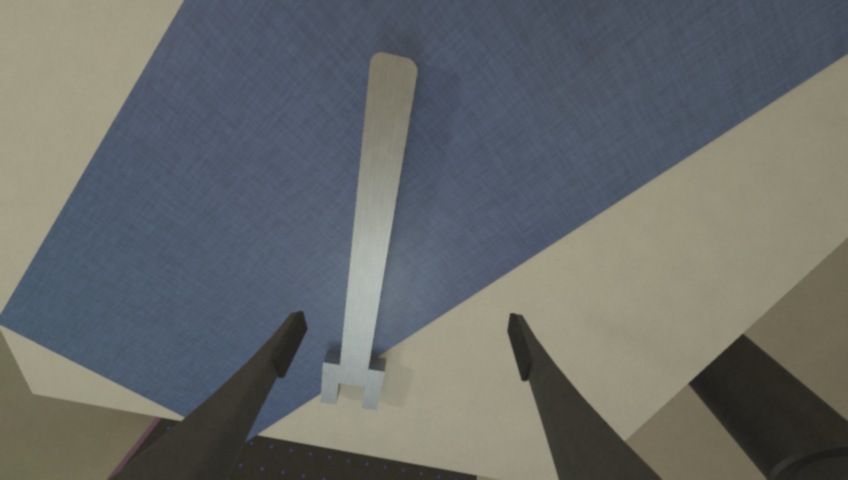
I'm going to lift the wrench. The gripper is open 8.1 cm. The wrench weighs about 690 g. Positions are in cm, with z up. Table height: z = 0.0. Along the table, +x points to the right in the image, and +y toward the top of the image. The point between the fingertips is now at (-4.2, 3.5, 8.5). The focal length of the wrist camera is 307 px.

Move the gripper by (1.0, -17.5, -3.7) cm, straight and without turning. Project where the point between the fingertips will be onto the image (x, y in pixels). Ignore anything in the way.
(428, 457)

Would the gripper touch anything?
No.
